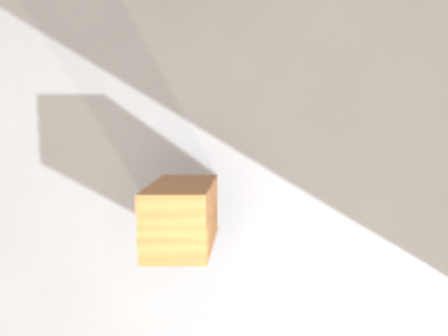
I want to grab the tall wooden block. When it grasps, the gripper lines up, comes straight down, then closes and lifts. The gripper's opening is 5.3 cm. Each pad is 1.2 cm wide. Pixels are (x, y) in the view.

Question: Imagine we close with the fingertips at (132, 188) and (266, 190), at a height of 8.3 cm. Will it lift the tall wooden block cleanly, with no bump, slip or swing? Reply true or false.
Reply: true
